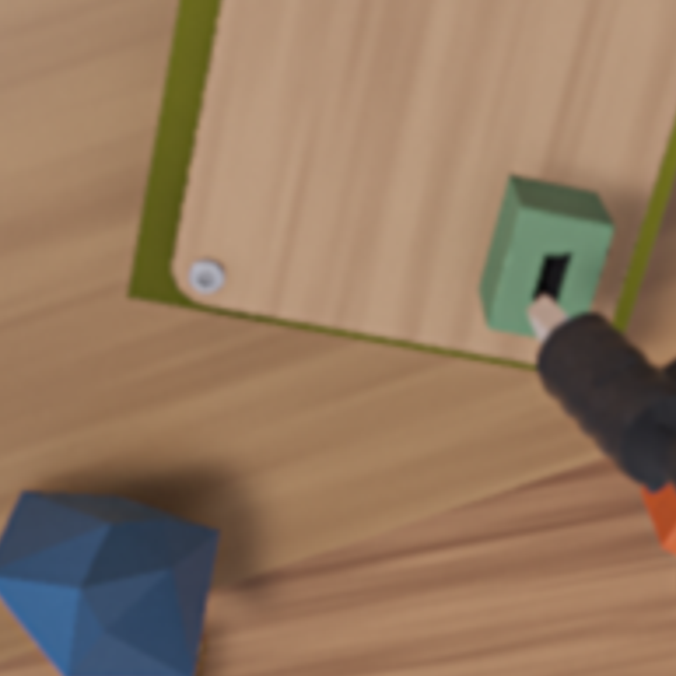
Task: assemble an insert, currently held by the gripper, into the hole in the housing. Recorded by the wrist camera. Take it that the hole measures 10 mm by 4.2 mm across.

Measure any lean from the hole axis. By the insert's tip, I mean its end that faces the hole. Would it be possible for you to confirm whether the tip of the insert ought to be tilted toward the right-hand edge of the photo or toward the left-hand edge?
It ought to be tilted toward the right-hand edge.

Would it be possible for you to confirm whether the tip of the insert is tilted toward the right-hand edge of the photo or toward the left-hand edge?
It is tilted toward the left-hand edge.

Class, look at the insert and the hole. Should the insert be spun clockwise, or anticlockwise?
clockwise

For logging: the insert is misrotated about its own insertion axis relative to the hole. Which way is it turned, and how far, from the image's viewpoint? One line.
counterclockwise 37 degrees

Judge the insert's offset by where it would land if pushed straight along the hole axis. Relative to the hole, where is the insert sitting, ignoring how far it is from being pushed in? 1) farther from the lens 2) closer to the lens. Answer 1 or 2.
2

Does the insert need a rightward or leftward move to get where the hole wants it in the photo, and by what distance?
Rightward, 3.3 mm

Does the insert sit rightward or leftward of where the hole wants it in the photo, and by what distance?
Leftward, 3.3 mm

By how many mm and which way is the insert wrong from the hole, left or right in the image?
3.3 mm left

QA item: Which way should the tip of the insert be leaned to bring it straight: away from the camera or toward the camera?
The tip should be leaned 12° away from the camera.

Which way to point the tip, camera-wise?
Away from the camera.

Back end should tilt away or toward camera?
toward
